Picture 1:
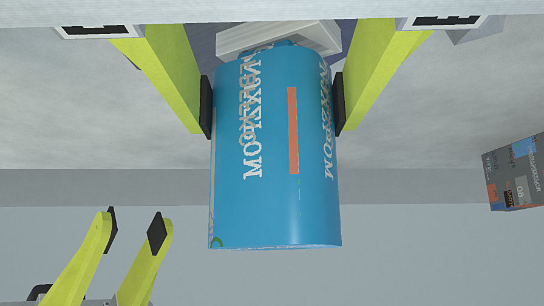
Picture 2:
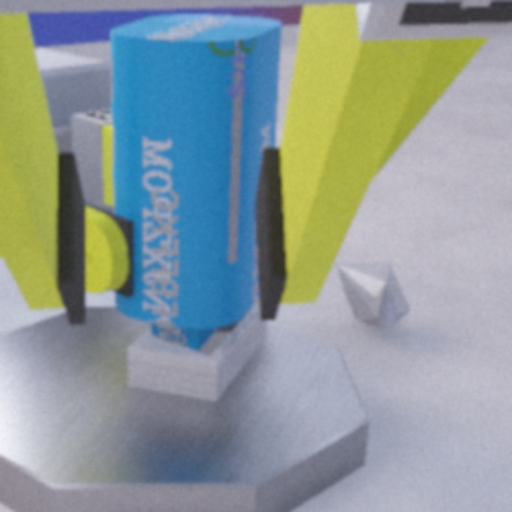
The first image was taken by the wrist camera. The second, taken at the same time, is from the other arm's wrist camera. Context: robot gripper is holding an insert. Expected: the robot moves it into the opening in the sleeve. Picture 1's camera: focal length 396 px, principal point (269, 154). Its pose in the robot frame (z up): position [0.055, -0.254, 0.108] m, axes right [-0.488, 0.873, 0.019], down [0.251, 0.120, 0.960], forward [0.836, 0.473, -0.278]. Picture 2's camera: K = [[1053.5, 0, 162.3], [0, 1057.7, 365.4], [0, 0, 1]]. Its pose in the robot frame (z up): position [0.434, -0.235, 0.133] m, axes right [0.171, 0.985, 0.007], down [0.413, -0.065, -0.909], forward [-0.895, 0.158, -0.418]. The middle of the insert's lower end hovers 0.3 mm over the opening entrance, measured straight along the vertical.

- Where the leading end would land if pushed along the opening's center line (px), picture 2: (193, 325)
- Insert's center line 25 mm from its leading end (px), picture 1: (272, 112)
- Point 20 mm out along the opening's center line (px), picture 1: (280, 99)
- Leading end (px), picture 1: (271, 55)
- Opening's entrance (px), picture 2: (201, 322)
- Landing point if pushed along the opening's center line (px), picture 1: (271, 54)
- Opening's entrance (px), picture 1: (278, 54)
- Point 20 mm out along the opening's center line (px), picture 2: (203, 251)
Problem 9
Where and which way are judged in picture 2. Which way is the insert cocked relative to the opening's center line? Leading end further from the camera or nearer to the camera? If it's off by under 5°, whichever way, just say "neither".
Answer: neither
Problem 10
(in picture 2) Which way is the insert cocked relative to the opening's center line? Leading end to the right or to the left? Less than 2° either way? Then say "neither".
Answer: neither
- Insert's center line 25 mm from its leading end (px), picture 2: (194, 234)
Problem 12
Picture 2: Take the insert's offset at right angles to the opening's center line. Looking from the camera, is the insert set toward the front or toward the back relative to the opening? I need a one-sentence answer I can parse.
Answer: It is set toward the front.
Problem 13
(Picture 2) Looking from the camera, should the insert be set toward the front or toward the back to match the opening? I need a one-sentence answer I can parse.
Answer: It should be set toward the back.
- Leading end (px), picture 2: (193, 324)
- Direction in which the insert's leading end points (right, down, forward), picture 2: [0.00, 0.91, 0.42]
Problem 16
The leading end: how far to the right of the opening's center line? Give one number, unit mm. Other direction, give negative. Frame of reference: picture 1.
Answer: -3.0
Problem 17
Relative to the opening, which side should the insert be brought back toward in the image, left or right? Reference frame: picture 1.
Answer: Right
